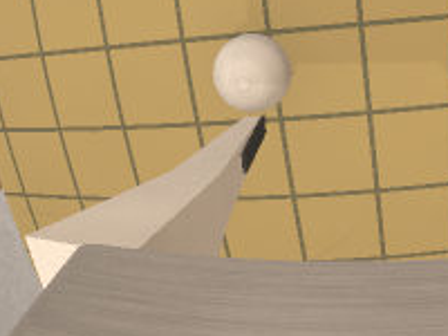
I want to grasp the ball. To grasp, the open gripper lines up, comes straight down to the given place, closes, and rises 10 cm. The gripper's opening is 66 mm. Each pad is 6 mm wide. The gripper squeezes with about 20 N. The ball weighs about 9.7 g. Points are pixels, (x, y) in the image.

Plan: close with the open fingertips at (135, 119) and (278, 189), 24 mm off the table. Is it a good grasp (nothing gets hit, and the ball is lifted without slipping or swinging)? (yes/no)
no
